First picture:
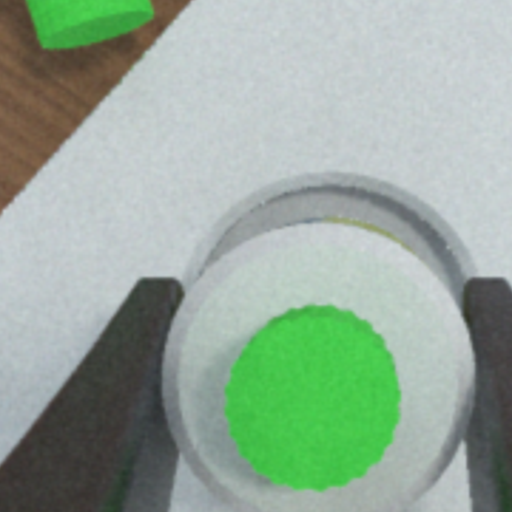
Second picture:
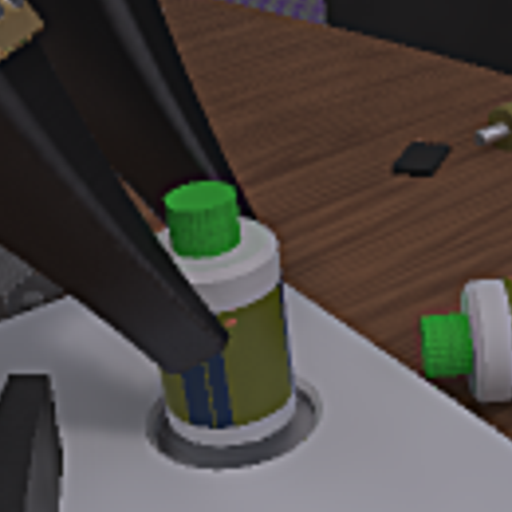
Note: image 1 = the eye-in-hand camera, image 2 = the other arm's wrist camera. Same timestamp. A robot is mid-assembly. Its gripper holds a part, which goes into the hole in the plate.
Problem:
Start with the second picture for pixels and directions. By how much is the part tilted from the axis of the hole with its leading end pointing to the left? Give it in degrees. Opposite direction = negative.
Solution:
0
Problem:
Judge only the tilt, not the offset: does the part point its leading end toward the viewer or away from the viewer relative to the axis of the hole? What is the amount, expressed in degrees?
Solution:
0°
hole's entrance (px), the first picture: (331, 328)
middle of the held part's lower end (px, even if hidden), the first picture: (331, 328)
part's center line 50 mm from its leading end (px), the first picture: (317, 384)
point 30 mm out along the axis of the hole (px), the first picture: (324, 357)
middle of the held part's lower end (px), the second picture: (233, 413)
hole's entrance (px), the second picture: (233, 414)
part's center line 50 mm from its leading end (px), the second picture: (205, 237)
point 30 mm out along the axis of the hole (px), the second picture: (217, 312)
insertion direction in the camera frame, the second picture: [0.09, 0.82, 0.56]
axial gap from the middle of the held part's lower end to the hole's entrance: 0.2 mm
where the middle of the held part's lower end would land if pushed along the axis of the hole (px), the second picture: (233, 414)
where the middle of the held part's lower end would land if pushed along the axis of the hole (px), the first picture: (331, 328)
